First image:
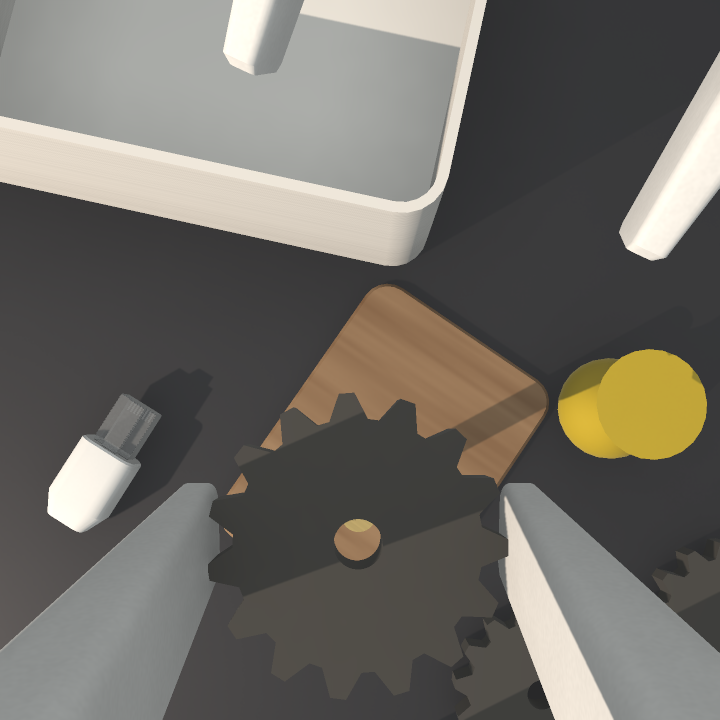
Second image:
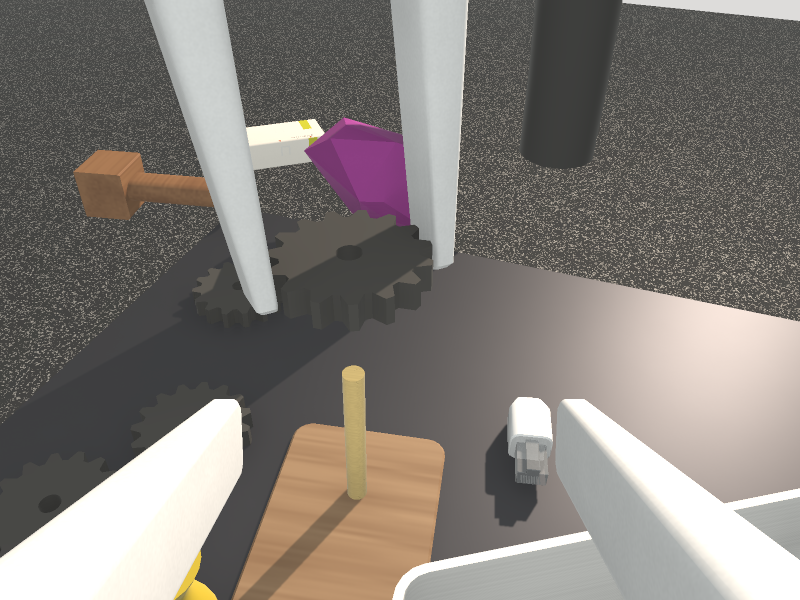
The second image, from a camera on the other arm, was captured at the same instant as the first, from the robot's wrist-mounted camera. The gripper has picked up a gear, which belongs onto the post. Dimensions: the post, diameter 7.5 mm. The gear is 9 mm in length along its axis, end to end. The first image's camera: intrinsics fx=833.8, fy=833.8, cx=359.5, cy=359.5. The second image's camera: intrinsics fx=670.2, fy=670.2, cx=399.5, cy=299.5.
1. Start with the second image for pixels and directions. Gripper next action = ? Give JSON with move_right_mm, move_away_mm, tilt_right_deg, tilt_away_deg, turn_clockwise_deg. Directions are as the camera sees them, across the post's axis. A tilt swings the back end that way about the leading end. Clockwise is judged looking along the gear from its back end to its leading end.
{"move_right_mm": -0.2, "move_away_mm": -0.1, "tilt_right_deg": 1, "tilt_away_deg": 0, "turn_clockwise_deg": 0}
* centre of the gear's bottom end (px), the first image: [357, 536]
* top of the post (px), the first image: [358, 514]
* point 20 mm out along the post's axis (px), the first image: [358, 524]
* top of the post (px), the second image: [353, 373]
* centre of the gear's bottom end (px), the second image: [350, 278]
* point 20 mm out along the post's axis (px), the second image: [351, 326]
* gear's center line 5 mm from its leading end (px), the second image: [349, 263]
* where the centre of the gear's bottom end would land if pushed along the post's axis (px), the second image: [353, 373]
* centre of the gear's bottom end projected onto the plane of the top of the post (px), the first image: [357, 514]
